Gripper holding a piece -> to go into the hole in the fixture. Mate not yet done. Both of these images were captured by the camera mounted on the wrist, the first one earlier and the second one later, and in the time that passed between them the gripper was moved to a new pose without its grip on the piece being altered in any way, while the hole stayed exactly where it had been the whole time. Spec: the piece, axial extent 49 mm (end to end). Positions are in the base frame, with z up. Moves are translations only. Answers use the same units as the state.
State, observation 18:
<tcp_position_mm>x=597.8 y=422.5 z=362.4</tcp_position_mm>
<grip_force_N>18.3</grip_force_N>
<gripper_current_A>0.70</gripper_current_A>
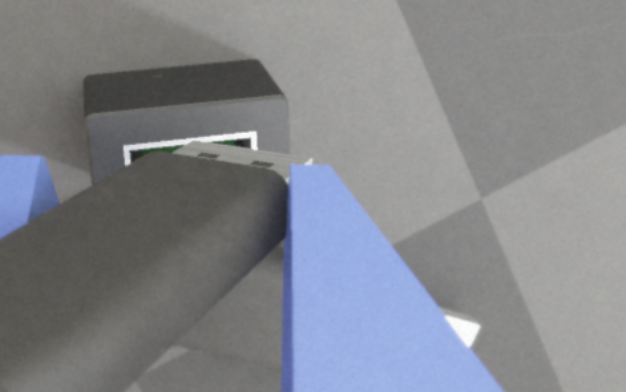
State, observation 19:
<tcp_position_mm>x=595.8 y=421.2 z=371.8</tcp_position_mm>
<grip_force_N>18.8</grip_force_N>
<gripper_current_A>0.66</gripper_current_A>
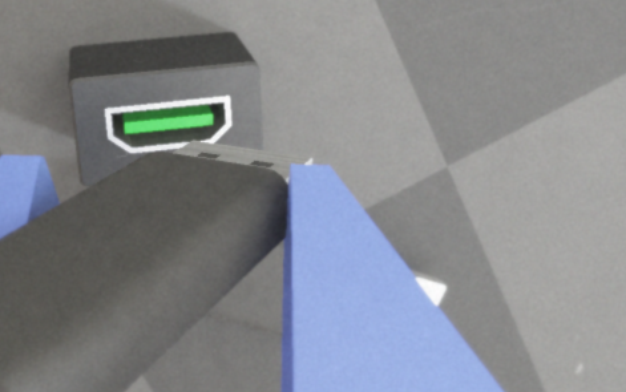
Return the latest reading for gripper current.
0.66 A
